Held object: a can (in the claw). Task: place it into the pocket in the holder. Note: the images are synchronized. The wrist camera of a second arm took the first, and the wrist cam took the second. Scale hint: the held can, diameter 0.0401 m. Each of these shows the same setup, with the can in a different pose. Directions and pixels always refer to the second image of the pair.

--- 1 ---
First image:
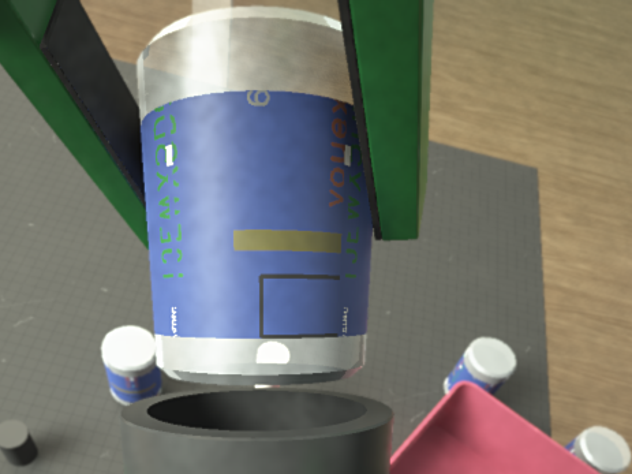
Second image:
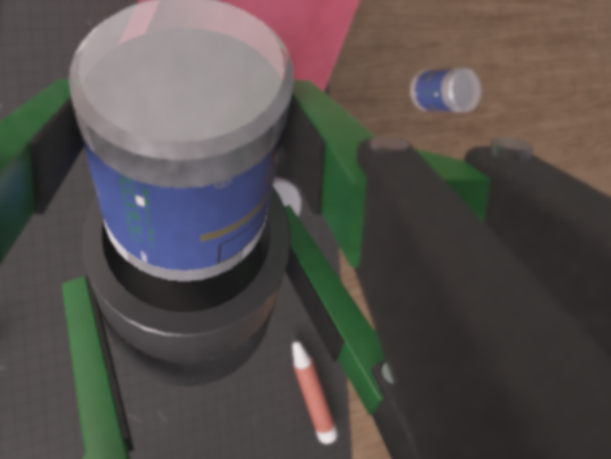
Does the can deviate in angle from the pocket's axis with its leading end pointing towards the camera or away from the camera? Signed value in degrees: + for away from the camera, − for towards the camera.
0
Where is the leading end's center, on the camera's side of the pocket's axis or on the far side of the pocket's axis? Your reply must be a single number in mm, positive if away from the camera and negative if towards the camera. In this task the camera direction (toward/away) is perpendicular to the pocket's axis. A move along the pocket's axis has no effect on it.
3

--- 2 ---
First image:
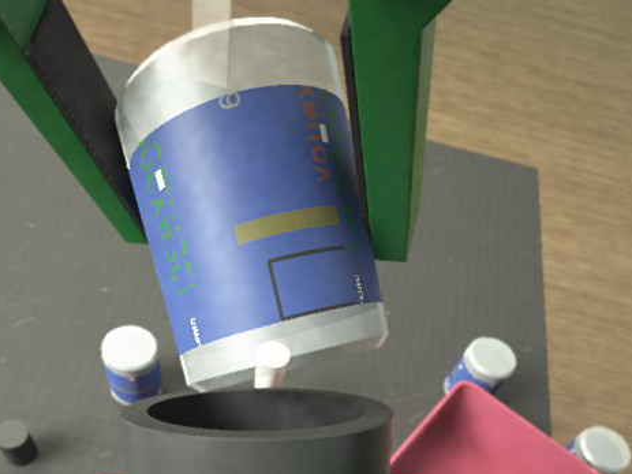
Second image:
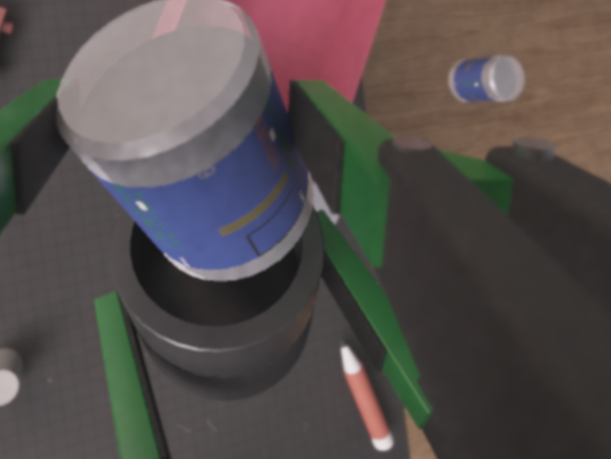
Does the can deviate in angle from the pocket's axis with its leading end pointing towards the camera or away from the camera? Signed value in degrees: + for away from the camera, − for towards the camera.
-2
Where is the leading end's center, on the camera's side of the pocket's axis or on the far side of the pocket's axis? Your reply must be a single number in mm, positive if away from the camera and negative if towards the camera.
5
